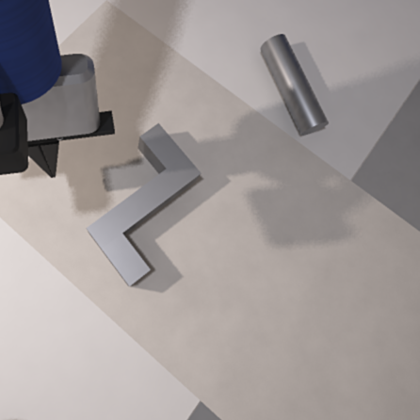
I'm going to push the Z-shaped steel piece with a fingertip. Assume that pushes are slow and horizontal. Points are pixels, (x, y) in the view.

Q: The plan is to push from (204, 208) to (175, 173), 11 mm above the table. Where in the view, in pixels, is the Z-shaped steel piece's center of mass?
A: (143, 203)

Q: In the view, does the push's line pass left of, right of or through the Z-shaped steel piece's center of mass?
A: Right of it

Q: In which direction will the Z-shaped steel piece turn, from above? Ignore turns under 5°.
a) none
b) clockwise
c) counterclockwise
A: c
